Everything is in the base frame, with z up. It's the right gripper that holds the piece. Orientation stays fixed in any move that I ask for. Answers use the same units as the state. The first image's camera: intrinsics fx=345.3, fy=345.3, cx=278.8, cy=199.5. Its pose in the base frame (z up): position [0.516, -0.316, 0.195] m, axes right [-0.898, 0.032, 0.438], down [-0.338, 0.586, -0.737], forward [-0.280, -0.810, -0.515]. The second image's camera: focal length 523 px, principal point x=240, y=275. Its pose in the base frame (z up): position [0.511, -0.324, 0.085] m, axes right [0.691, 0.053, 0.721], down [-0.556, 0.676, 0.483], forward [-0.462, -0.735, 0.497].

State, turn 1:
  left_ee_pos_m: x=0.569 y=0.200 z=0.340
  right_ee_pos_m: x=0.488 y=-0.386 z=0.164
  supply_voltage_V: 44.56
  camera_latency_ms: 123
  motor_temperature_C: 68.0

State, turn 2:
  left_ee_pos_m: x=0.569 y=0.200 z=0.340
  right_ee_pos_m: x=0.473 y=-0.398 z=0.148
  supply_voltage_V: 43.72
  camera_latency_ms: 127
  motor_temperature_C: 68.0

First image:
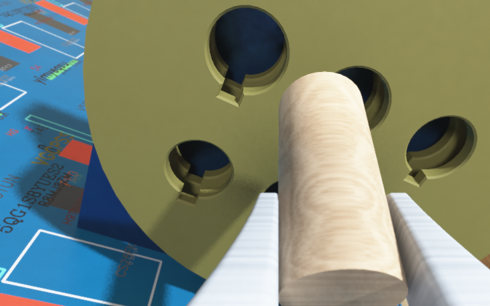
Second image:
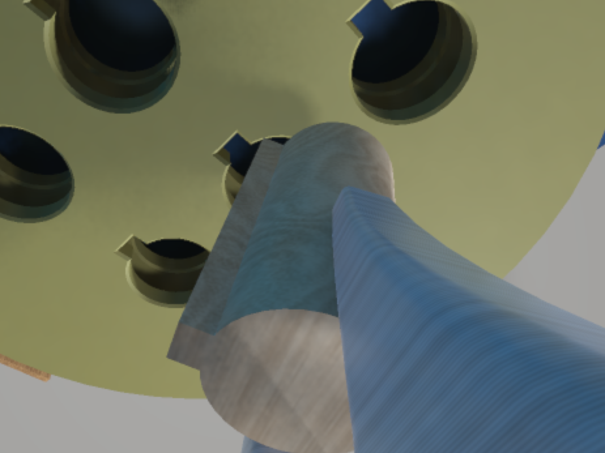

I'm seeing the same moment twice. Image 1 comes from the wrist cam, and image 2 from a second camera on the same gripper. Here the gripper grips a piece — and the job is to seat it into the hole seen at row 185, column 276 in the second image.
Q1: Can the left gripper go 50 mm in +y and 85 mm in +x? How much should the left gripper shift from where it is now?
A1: x=0.085 y=0.050 z=0.000
